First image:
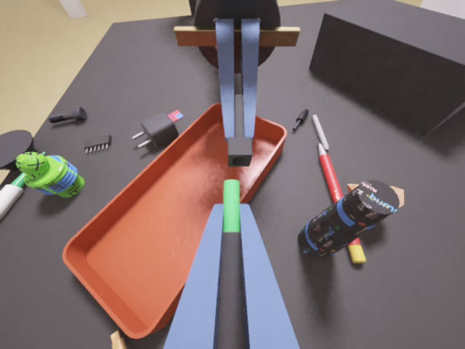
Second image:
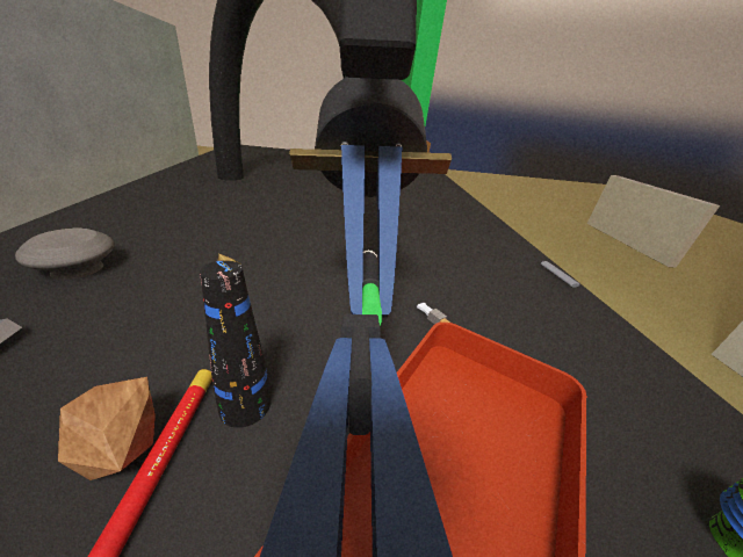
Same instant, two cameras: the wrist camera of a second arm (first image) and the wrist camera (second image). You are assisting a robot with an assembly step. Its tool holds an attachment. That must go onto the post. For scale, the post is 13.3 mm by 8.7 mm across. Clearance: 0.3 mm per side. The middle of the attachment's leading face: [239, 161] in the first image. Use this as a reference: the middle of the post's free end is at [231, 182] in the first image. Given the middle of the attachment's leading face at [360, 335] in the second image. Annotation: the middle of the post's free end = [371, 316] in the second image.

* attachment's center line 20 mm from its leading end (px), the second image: [360, 363]

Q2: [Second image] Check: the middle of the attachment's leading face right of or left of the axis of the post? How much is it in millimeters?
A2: 5.0 mm left

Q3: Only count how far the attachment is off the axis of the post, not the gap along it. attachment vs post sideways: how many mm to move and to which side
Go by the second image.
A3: 5.0 mm, right
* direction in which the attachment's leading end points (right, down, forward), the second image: [-0.03, -0.29, 0.96]

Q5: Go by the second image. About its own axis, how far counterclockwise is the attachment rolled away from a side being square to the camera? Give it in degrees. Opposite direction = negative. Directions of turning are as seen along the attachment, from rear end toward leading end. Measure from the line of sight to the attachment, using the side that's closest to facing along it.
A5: -1

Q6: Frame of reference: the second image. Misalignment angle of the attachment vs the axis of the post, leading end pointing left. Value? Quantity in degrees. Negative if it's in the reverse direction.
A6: 0

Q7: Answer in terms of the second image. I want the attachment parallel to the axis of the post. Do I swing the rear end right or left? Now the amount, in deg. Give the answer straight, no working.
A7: 0°

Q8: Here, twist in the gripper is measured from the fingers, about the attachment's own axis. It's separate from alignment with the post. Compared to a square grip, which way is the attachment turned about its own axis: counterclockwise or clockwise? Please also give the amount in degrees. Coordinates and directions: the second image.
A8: 0°
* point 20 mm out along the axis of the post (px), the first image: [231, 151]
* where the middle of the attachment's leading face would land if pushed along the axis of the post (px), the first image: [239, 183]

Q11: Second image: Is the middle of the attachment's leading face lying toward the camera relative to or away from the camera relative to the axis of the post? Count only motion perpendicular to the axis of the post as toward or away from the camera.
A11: away
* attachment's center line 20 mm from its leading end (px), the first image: [238, 132]
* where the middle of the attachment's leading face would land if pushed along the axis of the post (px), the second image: [360, 320]
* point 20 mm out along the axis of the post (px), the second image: [373, 338]

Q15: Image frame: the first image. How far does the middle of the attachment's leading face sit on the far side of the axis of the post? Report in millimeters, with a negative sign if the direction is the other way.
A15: 2.2

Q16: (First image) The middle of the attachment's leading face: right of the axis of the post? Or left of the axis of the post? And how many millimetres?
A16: 4.9 mm right

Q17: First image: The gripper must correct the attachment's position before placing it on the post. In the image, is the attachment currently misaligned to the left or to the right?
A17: To the right
